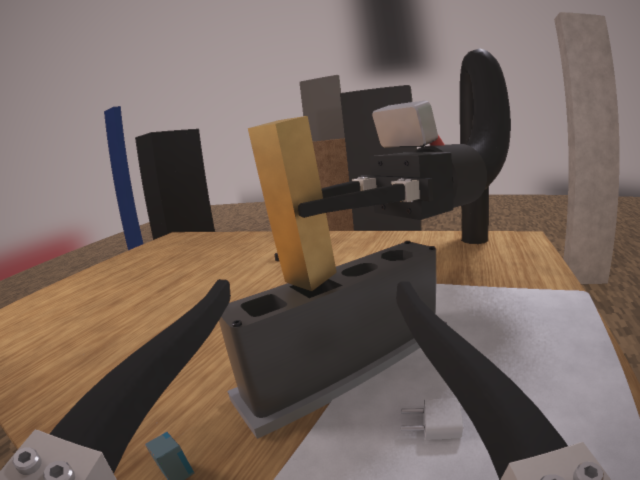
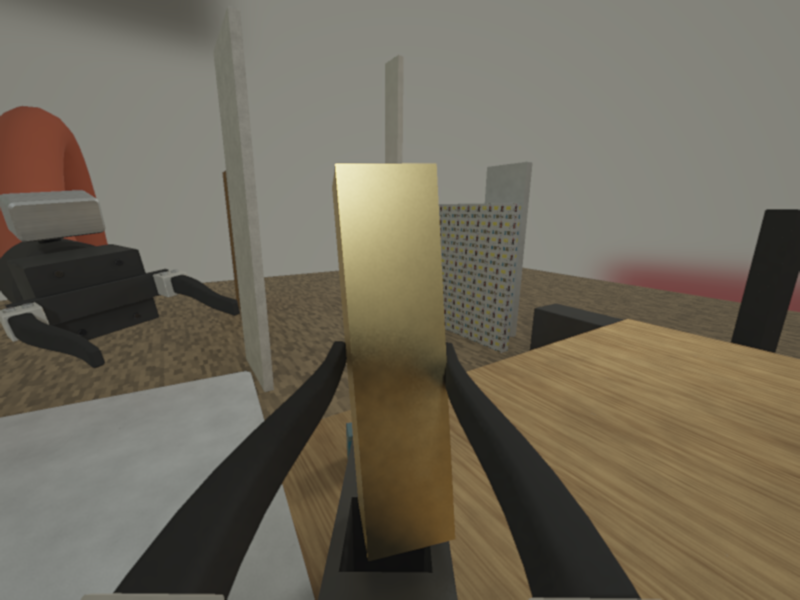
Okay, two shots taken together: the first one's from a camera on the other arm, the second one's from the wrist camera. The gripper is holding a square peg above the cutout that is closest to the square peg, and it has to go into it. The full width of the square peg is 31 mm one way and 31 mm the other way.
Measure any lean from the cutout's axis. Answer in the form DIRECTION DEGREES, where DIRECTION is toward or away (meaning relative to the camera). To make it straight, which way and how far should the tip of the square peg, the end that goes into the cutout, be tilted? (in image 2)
away 8
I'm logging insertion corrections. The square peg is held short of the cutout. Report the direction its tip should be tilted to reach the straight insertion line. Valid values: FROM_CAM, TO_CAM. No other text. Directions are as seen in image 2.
FROM_CAM
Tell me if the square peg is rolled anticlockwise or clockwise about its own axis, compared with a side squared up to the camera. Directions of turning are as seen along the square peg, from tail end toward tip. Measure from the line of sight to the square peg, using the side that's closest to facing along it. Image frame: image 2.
anticlockwise
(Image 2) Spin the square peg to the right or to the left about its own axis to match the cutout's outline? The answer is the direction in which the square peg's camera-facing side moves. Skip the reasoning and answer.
left
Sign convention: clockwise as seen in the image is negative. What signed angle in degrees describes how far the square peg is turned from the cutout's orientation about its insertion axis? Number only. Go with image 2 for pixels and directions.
13
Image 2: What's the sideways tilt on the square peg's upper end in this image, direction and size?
Left, 4°
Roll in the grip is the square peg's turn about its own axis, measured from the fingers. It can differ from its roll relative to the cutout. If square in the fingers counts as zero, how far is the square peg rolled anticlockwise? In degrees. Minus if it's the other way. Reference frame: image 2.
13
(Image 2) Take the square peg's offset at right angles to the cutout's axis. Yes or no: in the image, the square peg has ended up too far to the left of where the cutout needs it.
No
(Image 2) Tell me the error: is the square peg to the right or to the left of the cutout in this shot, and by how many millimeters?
To the right, 6 millimeters
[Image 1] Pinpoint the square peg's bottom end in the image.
[310, 277]
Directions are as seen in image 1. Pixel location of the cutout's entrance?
[315, 286]
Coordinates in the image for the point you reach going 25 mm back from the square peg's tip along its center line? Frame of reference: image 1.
[304, 250]
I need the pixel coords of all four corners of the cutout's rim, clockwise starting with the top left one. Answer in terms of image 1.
[288, 286], [320, 275], [343, 285], [309, 298]
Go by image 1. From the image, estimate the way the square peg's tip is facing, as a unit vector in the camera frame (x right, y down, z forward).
[0.18, 0.90, 0.40]
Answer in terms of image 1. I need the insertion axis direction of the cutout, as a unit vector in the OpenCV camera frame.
[0.11, 0.96, 0.27]
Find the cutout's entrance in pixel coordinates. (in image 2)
[387, 530]
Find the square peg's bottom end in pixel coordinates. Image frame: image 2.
[402, 518]
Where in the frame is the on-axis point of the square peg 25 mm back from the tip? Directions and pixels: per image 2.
[398, 457]
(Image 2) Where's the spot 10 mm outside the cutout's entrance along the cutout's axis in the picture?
[387, 509]
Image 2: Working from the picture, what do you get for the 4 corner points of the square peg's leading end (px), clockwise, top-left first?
[358, 500], [428, 485], [455, 539], [368, 561]
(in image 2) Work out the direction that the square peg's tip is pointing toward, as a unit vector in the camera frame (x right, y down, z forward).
[0.06, 0.99, 0.12]
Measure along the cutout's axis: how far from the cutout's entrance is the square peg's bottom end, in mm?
6 mm
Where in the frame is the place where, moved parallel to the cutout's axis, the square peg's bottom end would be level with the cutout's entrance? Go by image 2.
[402, 530]
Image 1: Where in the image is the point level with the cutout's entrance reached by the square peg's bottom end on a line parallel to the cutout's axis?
[311, 284]
